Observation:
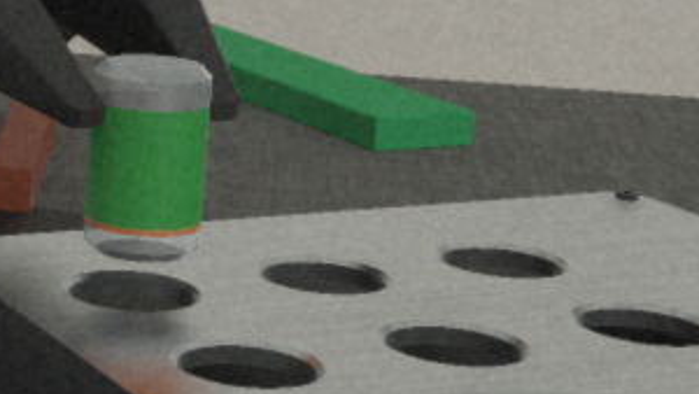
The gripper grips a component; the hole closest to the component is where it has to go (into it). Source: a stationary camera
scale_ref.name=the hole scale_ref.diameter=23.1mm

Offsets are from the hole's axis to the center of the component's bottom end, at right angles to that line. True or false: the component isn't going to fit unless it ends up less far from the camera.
True

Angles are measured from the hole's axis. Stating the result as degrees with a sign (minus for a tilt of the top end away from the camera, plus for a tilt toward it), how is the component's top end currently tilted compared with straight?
-2°

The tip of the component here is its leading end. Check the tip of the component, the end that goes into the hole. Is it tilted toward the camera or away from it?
Toward the camera

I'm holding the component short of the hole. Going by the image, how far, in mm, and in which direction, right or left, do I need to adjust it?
1.1 mm, left
